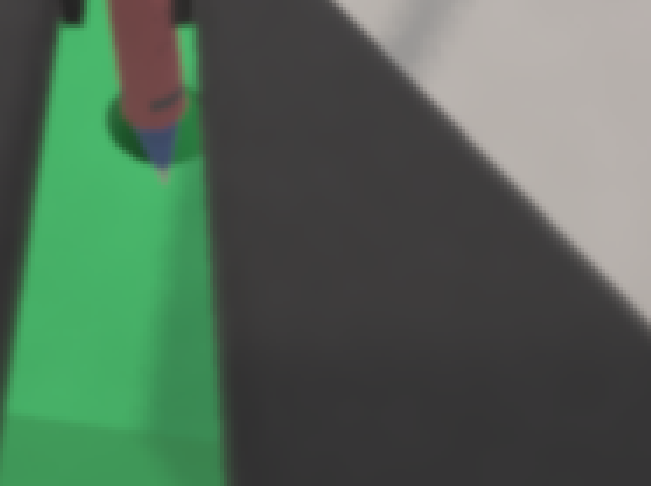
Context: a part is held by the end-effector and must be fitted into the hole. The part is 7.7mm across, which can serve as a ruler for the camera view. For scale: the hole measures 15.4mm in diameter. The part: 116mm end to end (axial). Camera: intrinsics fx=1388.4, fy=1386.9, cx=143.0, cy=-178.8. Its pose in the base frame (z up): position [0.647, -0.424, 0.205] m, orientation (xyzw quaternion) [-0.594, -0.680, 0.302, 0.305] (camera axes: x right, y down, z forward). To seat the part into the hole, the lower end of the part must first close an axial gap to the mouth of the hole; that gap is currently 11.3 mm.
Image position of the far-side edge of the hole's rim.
(165, 78)
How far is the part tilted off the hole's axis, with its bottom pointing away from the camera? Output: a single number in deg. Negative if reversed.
-1.6
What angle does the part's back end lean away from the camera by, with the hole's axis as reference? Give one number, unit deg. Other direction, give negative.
1.6
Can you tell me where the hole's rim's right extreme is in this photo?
(215, 126)
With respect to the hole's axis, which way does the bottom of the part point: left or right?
Right
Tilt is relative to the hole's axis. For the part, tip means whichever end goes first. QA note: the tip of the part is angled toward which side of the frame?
Right
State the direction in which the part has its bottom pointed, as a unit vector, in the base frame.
[0.02, 0.15, -0.99]
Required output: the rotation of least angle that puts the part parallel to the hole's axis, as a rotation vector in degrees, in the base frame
[-9, 1, 0]
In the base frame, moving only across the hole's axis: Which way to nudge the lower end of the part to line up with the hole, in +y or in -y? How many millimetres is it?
-y, 1.6 mm
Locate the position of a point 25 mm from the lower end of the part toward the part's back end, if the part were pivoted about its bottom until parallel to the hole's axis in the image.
(179, 48)
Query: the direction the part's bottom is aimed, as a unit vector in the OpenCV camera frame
[0.09, 0.80, 0.60]
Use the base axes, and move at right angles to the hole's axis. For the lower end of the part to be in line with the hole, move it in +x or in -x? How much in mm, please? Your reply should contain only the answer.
-x, 18.6 mm
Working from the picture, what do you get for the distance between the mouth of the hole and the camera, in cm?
20.0 cm
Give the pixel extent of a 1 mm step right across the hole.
7.1
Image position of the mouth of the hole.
(161, 119)
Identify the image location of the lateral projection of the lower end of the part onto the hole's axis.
(166, 67)
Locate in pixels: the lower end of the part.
(164, 181)
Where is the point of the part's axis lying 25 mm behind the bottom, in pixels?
(146, 41)
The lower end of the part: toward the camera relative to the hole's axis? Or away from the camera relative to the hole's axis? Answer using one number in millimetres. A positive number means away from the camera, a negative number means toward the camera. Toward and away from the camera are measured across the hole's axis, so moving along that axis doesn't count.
-18.6
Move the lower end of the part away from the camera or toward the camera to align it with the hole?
Away
